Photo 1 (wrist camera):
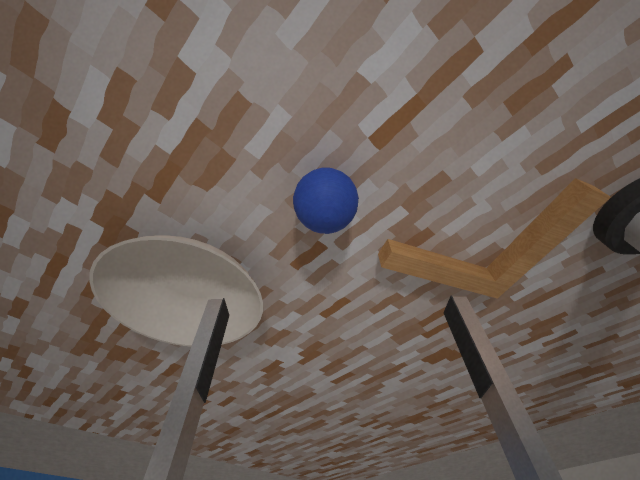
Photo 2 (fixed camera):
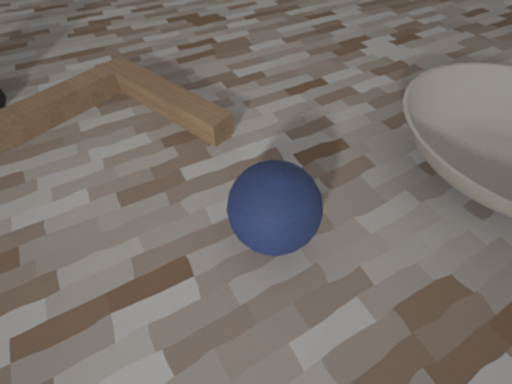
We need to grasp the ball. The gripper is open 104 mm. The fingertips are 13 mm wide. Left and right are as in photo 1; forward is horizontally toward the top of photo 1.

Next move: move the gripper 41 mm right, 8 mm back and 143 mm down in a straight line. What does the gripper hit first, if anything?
The ball
